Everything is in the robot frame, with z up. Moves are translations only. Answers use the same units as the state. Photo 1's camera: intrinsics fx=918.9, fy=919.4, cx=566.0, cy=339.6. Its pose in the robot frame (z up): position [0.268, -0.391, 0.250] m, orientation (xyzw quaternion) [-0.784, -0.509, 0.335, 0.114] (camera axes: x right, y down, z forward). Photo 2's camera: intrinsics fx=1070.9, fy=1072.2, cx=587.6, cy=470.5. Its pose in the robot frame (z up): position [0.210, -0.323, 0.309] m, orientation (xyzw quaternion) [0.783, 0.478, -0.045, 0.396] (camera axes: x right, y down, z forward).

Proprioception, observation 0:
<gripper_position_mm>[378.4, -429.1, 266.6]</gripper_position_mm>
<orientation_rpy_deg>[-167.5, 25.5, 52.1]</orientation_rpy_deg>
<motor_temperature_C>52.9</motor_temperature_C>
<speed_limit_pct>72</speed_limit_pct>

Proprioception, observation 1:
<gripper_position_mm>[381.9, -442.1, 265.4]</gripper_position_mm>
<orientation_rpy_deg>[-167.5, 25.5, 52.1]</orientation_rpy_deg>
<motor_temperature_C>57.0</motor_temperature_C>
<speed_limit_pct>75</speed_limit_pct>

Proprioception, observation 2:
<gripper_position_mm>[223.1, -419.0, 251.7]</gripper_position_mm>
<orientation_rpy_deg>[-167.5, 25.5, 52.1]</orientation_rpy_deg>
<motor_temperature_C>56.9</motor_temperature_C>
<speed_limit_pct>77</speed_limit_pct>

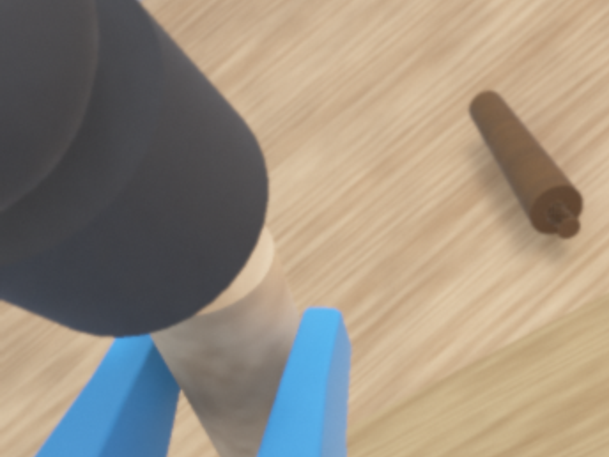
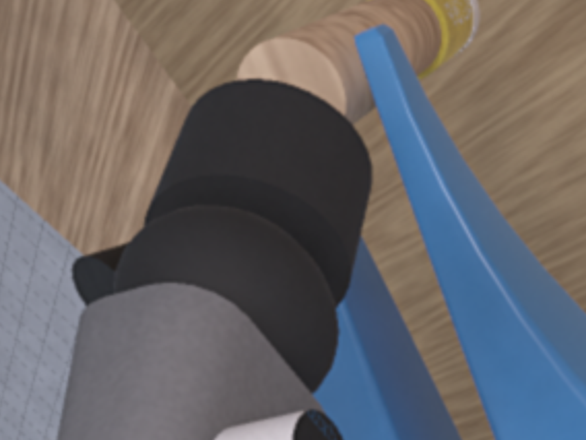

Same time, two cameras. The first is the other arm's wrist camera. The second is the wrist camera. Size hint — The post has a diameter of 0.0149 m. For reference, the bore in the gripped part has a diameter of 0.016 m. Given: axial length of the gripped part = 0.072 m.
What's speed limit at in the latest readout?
77%
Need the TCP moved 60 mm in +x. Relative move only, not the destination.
[60.0, 0.0, 0.0]
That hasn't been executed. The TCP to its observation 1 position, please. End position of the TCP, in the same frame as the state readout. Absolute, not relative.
[381.9, -442.1, 265.4]
